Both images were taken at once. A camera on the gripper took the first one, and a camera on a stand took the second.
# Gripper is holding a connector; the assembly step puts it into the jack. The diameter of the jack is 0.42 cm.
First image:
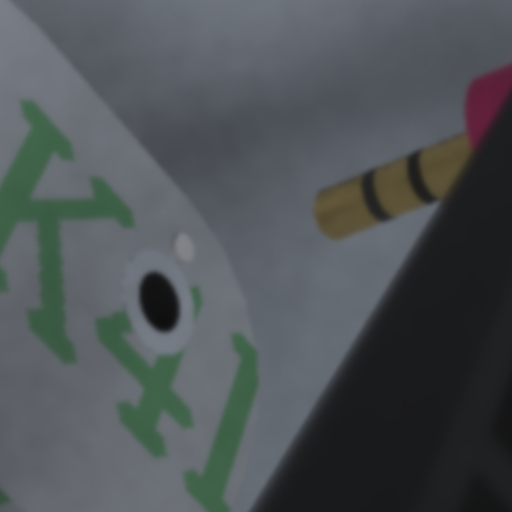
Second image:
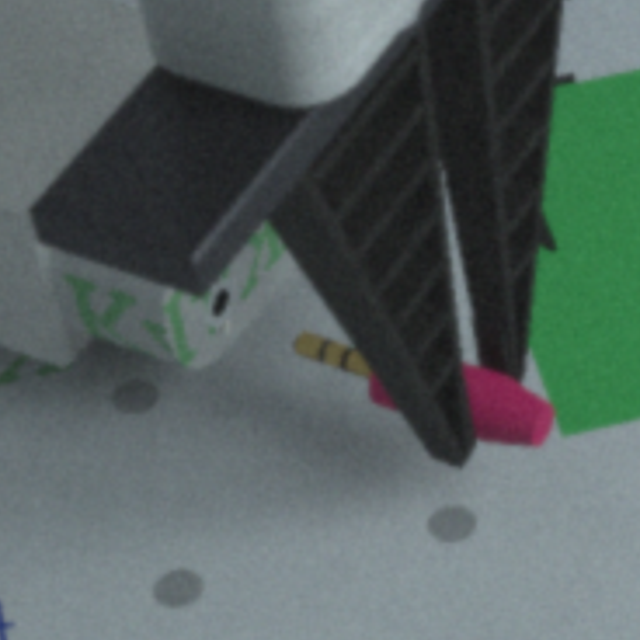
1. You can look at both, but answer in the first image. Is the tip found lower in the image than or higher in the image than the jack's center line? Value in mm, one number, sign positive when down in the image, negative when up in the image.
-1.1

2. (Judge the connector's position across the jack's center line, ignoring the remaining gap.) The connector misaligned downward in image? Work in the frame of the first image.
No

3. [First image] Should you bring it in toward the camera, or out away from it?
In toward the camera

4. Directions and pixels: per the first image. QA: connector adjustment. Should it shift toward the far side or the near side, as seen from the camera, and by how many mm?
Near side, 2.0 mm
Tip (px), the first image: (324, 217)
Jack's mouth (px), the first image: (159, 302)
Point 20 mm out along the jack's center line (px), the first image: (410, 201)
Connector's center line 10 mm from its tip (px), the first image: (451, 166)
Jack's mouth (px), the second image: (220, 302)
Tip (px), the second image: (298, 341)
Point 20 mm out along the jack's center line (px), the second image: (344, 345)
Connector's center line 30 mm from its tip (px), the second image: (489, 407)
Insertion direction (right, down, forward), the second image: [-0.89, -0.28, 0.36]
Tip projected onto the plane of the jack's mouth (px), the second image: (221, 315)
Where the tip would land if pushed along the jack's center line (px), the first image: (170, 279)
